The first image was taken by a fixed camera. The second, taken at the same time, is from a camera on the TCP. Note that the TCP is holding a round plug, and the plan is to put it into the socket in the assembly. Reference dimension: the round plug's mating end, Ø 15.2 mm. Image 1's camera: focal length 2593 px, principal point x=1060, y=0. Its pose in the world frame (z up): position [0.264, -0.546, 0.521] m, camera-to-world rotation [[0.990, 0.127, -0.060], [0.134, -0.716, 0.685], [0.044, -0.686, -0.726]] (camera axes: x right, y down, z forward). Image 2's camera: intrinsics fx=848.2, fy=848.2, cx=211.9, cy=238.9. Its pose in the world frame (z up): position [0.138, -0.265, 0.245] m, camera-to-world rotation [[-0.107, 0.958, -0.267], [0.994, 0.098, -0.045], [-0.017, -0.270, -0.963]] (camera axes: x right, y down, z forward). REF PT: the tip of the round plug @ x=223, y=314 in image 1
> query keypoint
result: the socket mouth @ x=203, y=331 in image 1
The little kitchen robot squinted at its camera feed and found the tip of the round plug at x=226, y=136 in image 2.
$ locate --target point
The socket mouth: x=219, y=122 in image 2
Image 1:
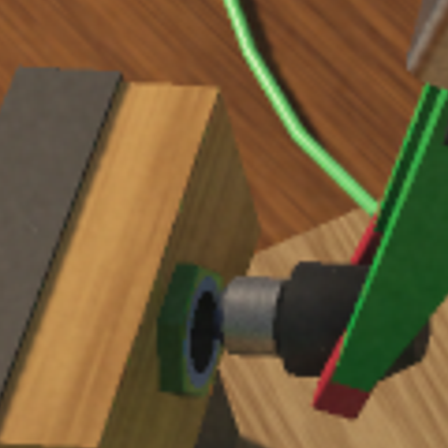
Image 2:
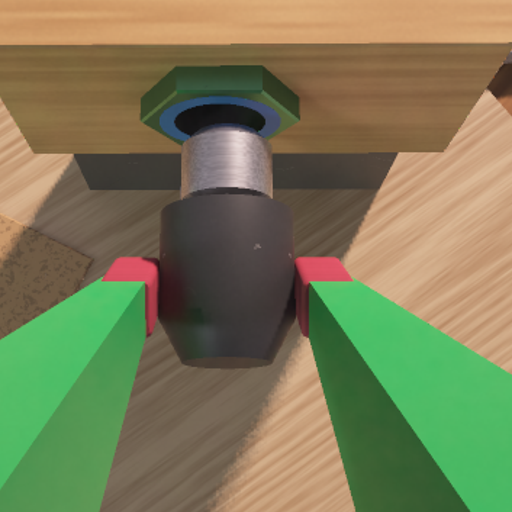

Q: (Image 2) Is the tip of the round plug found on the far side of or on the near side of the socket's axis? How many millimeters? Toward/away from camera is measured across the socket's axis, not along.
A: near side, 4.3 mm
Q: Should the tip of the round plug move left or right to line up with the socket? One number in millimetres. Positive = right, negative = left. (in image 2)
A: -1.2
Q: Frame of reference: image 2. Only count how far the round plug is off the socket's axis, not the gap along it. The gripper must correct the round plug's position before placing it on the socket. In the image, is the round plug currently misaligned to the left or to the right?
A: To the right
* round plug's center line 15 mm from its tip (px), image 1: x=302, y=318
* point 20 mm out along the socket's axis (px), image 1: x=307, y=337
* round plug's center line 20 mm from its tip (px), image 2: x=226, y=250
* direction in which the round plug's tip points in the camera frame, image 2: [0.00, -0.96, 0.27]
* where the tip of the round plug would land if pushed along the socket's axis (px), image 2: x=226, y=112
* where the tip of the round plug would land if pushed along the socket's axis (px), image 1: x=200, y=313
